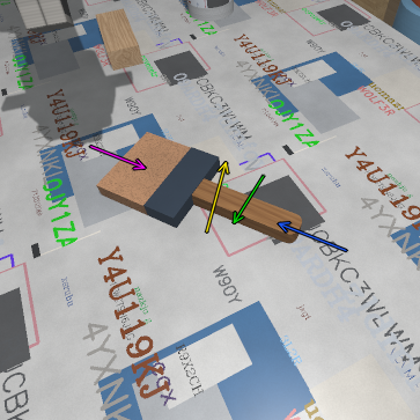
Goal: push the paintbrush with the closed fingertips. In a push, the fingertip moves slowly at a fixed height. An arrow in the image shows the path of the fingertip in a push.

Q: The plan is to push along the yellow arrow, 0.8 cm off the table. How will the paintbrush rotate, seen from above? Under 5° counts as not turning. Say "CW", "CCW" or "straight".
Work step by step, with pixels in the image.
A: The push goes from (206, 231) to (225, 162).
In the image, it goes mostly up.
The center of mass is at (185, 186).
The push's line passes right of the center of mass.
Pushing up, right of the center of mass, turns it counterclockwise.
Answer: CCW
